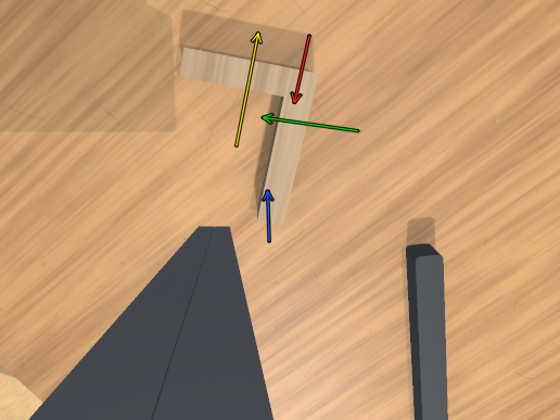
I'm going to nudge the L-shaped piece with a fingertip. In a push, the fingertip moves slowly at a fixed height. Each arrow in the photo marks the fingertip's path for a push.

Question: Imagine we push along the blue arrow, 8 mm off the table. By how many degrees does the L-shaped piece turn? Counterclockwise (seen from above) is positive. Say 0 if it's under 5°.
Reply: 0
